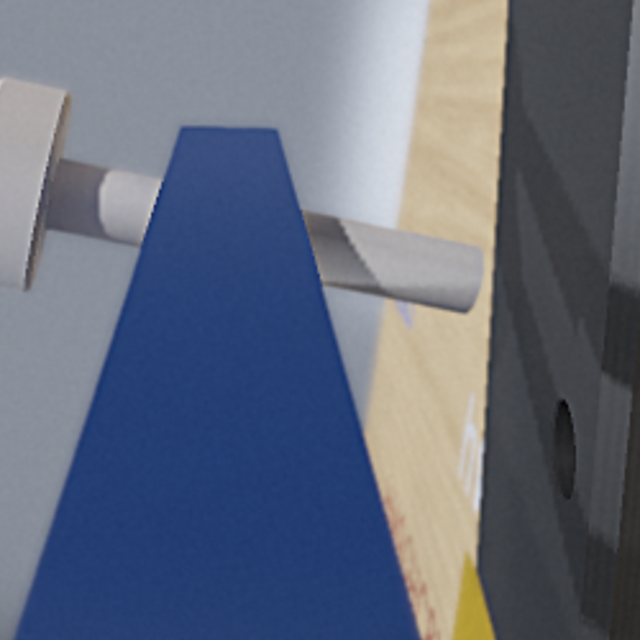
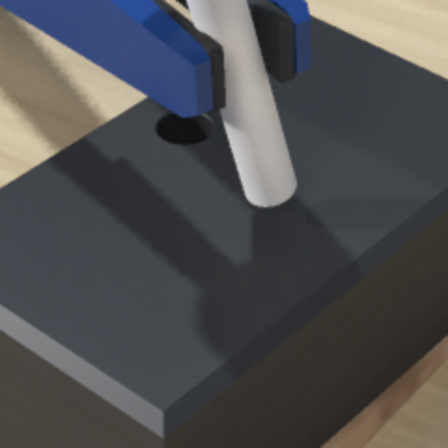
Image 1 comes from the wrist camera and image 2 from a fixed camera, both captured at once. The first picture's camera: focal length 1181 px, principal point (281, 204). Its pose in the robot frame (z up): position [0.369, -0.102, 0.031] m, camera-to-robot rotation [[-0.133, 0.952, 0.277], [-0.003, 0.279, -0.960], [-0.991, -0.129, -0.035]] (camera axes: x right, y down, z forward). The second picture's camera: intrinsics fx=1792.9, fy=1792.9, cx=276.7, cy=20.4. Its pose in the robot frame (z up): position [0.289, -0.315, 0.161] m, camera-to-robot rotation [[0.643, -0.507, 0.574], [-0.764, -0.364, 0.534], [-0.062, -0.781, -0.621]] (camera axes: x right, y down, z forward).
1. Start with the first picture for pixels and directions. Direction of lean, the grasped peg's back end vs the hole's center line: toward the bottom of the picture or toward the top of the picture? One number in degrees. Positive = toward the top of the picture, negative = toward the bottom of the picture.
10

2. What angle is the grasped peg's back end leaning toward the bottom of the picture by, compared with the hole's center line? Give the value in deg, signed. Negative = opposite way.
-10

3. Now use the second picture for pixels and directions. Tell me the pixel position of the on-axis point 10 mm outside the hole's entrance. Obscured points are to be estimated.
(184, 64)

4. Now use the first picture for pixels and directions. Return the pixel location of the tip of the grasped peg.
(470, 280)

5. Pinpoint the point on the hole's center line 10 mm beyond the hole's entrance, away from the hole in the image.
(433, 448)

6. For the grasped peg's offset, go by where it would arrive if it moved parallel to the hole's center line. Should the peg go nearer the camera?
Yes

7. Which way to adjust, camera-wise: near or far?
Near.

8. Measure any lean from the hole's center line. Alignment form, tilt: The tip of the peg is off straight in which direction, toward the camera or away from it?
The tip is off straight by 10° away from the camera.

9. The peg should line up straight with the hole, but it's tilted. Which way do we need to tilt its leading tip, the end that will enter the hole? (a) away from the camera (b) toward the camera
b

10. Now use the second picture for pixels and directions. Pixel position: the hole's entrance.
(184, 127)

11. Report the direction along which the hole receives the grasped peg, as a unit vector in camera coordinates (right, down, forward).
[-0.02, 0.84, 0.54]

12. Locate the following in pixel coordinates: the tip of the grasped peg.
(270, 187)

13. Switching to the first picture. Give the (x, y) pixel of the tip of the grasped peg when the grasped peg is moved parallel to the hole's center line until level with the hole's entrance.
(518, 280)

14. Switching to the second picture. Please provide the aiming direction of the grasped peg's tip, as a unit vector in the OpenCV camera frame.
[0.20, 0.75, 0.63]

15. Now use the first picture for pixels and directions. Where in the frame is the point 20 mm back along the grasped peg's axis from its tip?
(260, 236)

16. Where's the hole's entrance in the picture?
(563, 449)

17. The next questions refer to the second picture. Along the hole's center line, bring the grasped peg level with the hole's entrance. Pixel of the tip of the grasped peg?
(270, 215)

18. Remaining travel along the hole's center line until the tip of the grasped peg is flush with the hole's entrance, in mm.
4.3 mm
